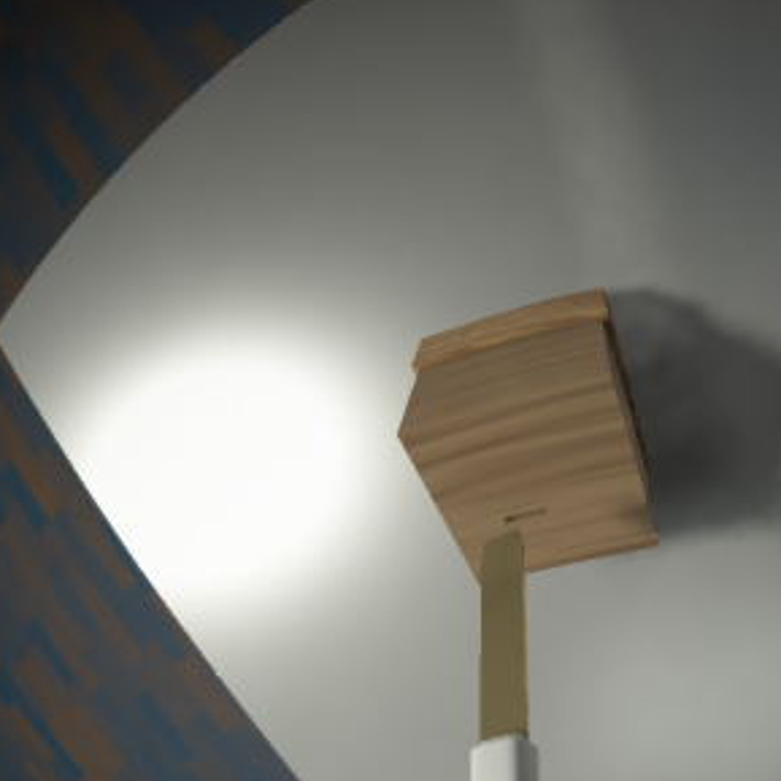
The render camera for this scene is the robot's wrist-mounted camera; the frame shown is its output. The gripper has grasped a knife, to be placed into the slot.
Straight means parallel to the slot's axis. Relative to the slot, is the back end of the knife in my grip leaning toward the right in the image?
Yes

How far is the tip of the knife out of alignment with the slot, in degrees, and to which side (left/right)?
3 degrees, left

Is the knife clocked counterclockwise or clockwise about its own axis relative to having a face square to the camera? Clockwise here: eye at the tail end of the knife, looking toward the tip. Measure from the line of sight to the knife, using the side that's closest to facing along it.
counterclockwise

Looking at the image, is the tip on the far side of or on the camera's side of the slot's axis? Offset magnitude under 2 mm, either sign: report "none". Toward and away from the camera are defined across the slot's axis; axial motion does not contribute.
camera's side

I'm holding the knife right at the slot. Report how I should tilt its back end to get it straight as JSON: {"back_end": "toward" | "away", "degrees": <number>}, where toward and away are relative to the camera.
{"back_end": "toward", "degrees": 9}

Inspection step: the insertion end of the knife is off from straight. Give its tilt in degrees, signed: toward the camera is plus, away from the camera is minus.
9°

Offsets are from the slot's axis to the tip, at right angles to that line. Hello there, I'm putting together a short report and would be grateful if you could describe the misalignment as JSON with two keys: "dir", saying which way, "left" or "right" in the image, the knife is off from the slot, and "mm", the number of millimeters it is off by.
{"dir": "left", "mm": 6.3}

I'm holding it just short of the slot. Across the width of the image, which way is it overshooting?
To the left.
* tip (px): (502,535)
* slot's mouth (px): (525,515)
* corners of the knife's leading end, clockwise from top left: (485,540), (518,528), (519,529), (486,541)
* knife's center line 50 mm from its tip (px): (504,694)
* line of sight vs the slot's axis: 38 degrees
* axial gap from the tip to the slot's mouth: 27.0 mm
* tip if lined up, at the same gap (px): (522,572)
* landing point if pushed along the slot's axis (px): (506,479)
